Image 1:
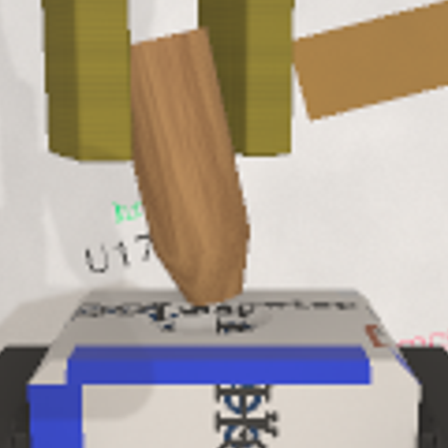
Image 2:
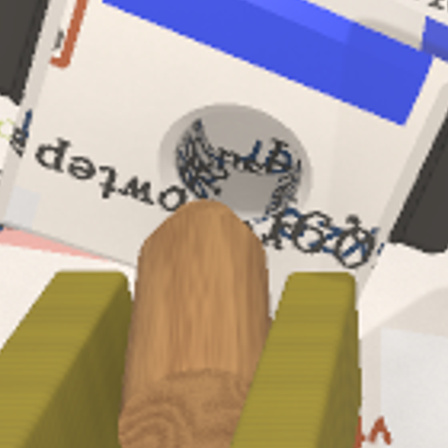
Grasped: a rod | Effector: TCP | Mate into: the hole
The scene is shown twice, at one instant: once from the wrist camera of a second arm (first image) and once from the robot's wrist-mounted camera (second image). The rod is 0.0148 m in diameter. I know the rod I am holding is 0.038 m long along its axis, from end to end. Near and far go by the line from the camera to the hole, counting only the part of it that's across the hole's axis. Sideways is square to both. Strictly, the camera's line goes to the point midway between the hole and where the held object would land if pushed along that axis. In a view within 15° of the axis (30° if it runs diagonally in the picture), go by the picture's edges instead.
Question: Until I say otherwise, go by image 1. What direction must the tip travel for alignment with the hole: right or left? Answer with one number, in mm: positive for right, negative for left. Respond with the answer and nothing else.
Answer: -1.2

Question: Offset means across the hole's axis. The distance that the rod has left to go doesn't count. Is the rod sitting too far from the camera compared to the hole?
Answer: Yes

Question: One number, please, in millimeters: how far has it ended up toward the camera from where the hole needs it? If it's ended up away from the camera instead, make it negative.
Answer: -8.7 mm

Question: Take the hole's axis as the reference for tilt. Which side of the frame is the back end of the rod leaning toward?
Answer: Left

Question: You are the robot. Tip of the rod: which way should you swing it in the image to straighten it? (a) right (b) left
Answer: b

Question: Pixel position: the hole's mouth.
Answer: (207, 317)

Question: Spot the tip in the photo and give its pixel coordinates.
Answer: (215, 296)

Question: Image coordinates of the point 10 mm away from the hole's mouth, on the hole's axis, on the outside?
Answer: (207, 248)

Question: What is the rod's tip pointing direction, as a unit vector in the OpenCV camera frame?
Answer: [0.22, 0.93, 0.29]

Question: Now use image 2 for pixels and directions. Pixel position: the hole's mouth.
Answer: (236, 172)

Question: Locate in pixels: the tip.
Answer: (204, 227)

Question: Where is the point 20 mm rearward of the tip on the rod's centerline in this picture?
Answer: (202, 317)

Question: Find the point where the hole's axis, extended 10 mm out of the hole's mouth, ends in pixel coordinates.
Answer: (217, 208)

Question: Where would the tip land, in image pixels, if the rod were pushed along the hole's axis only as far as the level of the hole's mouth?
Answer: (206, 223)

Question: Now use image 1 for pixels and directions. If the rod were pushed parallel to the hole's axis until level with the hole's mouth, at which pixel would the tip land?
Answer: (215, 303)

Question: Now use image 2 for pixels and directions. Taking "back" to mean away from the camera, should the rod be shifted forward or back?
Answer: forward

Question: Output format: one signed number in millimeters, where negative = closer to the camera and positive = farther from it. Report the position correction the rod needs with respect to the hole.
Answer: -8.8
